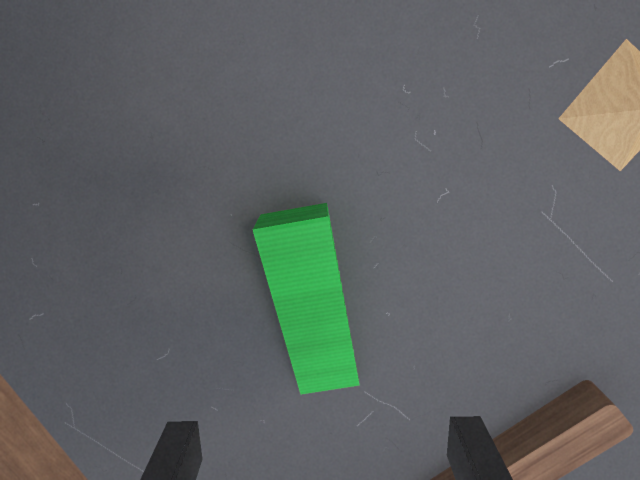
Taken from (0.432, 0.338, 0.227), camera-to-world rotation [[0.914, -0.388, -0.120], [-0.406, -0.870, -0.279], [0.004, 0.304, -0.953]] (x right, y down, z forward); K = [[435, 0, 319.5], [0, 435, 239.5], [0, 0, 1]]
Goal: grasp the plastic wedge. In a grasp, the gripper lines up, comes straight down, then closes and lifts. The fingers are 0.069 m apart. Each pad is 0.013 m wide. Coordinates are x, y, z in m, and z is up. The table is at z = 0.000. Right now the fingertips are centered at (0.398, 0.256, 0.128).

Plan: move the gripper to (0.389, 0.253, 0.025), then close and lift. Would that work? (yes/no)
no
